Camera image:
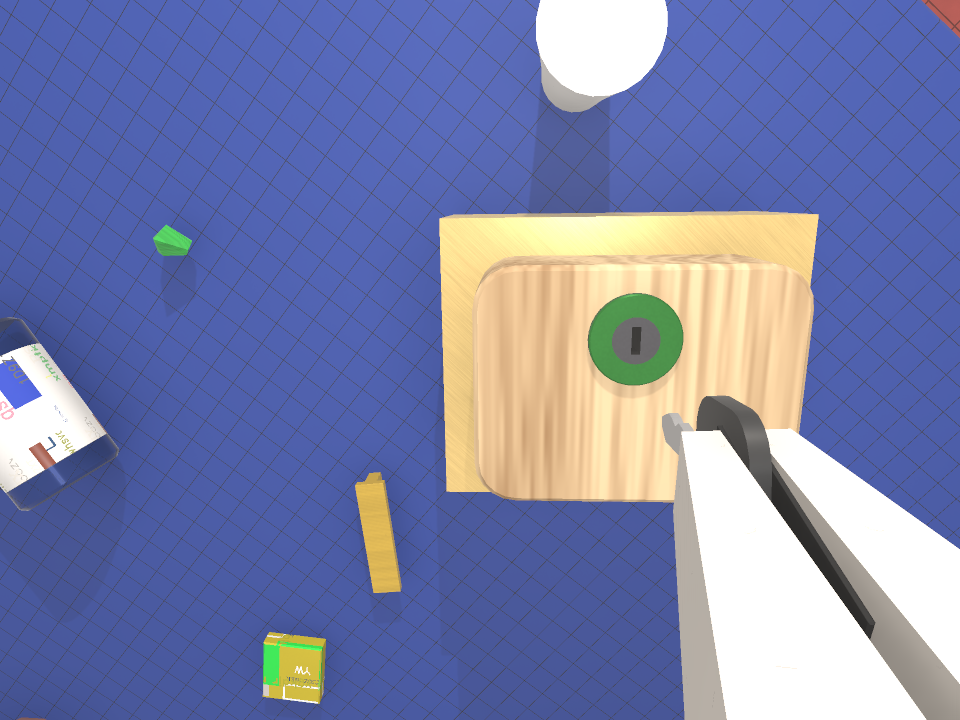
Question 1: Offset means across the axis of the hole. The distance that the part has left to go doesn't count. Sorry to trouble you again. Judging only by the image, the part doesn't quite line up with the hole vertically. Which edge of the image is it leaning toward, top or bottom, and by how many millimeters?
Bottom, 7 mm

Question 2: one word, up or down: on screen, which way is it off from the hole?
down

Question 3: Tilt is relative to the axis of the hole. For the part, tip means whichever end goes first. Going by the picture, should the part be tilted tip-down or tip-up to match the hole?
tip-up

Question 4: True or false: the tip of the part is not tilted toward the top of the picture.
True

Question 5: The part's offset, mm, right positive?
-1 mm

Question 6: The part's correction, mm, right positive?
1 mm

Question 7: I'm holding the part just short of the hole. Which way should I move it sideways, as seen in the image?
Right.
